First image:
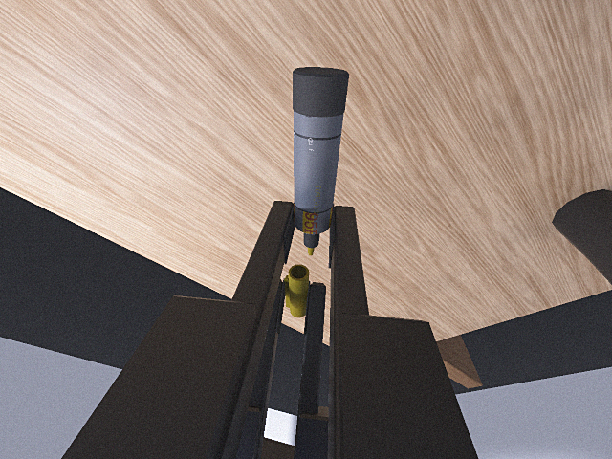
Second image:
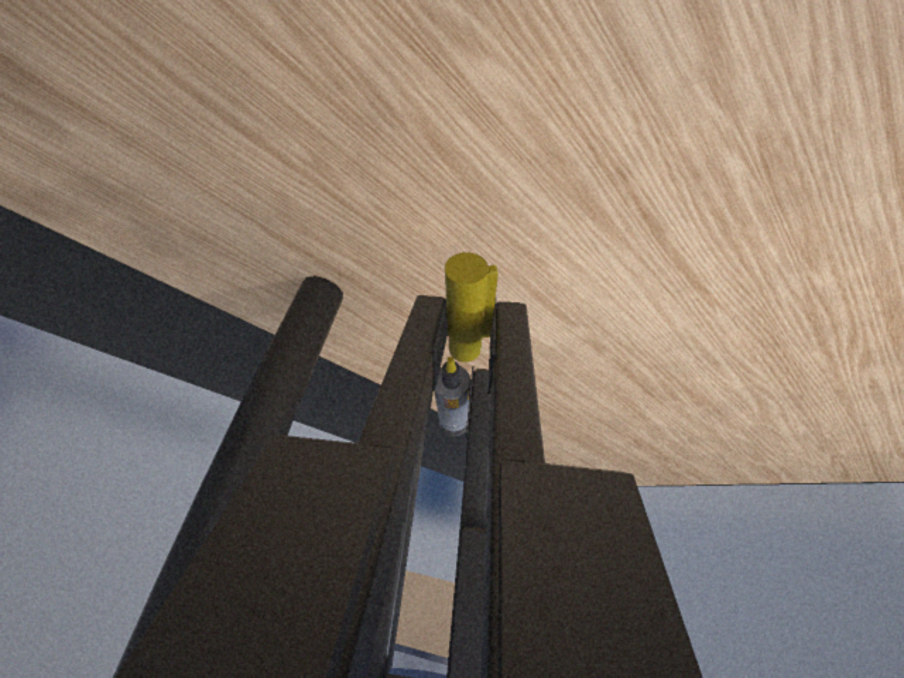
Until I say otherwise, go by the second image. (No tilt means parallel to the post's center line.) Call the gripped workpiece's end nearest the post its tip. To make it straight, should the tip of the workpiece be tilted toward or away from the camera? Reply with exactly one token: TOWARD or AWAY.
AWAY

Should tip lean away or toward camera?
away

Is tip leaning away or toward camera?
toward

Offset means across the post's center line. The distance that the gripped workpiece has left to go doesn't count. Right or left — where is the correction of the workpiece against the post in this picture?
Left

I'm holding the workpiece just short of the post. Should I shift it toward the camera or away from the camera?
I should shift it away from the camera.

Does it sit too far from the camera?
No.

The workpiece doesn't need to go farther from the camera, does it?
Yes, it does.
